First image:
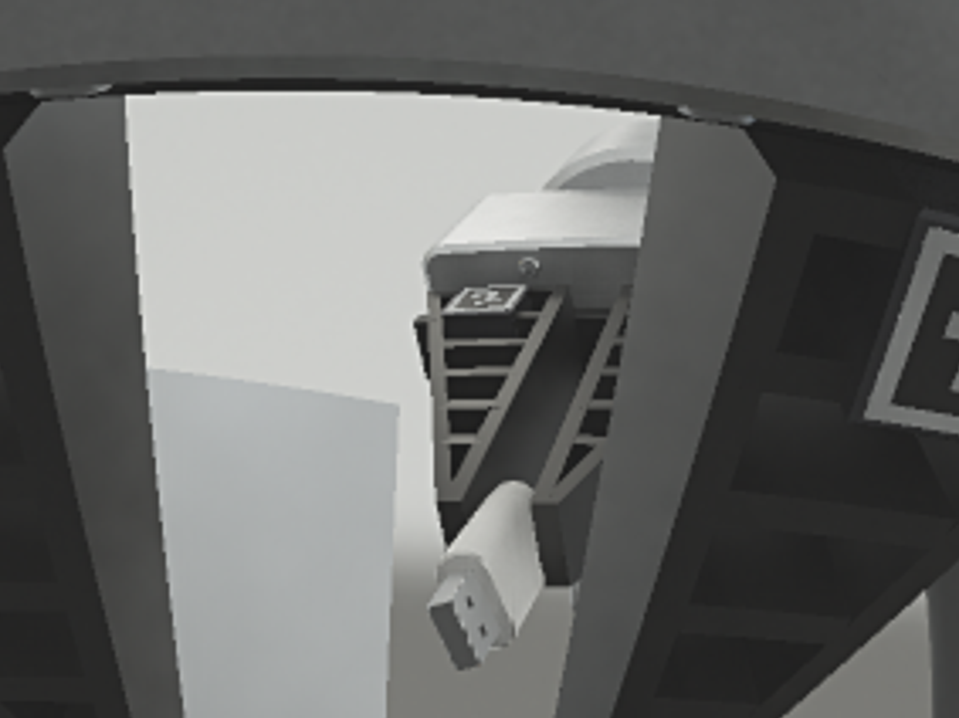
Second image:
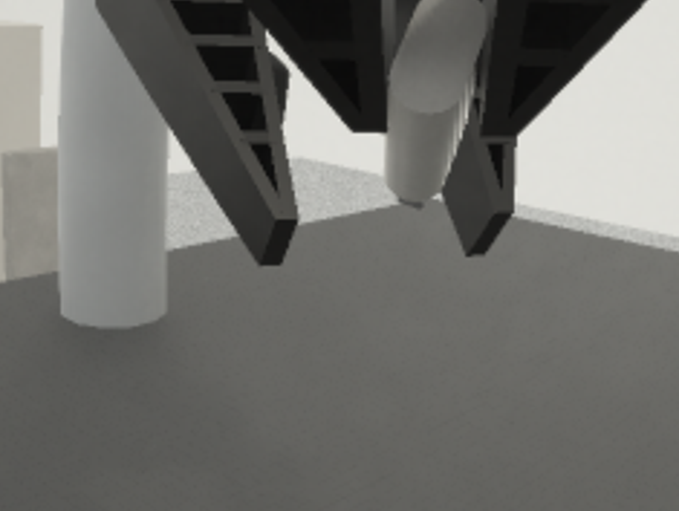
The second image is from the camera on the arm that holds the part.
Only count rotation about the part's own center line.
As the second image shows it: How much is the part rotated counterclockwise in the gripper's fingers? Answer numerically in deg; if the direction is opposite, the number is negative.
-17.8
